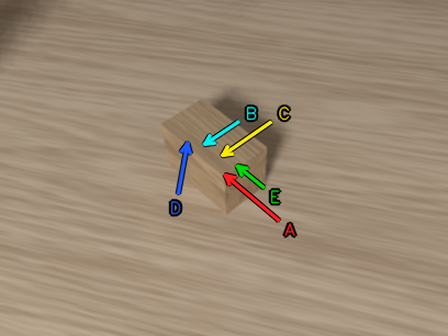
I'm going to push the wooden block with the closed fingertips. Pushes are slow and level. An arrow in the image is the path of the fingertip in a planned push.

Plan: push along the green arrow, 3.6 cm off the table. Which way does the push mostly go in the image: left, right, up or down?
left

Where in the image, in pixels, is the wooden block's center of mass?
[213, 155]

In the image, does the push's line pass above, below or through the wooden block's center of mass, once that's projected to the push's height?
Through it

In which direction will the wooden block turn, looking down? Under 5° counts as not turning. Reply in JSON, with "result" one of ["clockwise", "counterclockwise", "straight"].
{"result": "straight"}
